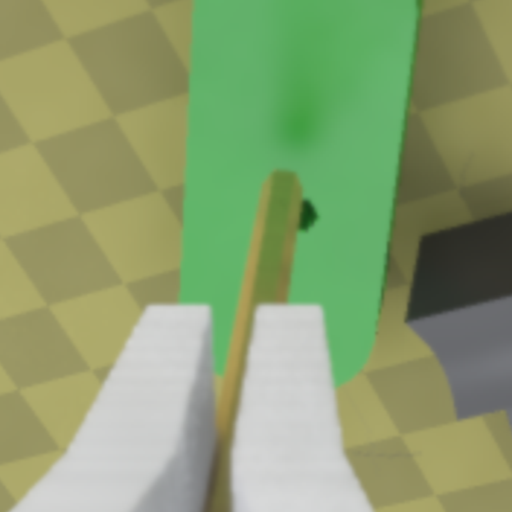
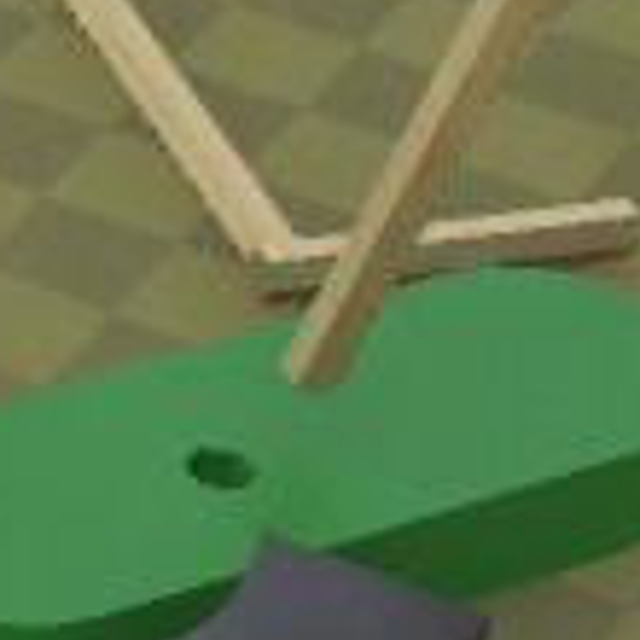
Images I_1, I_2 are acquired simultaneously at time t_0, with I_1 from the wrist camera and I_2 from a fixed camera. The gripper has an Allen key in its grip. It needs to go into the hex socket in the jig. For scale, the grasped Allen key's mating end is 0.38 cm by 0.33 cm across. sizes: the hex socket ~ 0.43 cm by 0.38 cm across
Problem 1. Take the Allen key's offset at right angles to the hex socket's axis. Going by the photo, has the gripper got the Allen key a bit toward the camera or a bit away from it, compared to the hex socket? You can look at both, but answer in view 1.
A bit toward the camera, 6 mm.
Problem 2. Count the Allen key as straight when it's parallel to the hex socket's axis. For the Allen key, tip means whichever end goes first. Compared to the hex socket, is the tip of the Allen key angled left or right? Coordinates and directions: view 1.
Left.
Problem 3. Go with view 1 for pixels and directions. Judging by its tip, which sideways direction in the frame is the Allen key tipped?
Left
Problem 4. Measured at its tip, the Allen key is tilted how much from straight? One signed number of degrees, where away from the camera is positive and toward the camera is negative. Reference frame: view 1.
+16°
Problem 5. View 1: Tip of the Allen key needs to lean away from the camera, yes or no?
No
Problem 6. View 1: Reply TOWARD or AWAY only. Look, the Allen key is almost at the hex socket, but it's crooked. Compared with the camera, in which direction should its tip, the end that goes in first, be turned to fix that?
TOWARD
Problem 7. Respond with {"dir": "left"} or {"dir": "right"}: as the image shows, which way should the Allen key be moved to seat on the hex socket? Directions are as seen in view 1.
{"dir": "right"}
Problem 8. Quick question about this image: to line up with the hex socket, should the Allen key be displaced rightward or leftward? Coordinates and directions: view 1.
It should be displaced rightward.
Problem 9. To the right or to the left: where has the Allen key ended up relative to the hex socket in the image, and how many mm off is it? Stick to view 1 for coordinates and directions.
To the left, 2 mm
